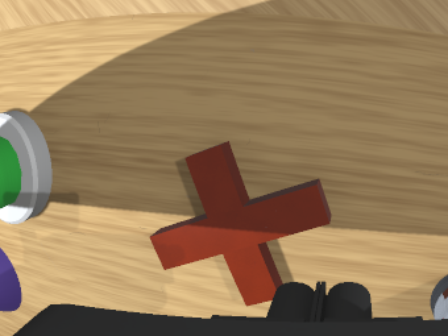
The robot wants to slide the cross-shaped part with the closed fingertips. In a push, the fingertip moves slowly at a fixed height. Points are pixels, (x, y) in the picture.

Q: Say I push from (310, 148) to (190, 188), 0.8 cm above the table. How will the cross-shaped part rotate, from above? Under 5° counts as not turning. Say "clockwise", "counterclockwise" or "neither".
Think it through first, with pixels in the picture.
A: In the picture, it goes mostly left.
The center of mass is at (236, 226).
The push's line passes above the center of mass.
Pushing left, above the center of mass, turns it counterclockwise.
Answer: counterclockwise
